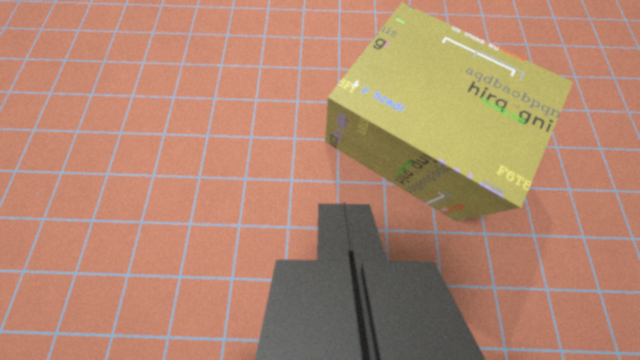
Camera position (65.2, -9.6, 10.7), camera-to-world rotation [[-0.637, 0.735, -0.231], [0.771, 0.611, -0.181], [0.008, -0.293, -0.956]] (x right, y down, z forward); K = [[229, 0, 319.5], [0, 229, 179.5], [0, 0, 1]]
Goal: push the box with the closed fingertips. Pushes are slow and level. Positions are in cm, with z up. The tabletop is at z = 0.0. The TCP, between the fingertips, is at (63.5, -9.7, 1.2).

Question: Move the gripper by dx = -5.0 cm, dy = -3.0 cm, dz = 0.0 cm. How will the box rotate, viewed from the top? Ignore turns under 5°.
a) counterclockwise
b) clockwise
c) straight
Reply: b
